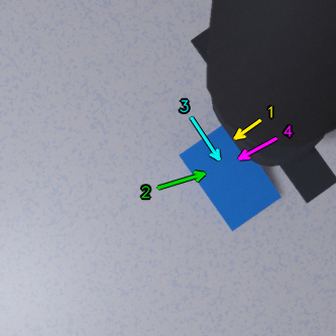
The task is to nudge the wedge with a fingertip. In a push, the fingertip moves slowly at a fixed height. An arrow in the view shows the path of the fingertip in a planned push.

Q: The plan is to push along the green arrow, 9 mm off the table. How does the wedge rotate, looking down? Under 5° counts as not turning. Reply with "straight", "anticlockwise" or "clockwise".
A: straight
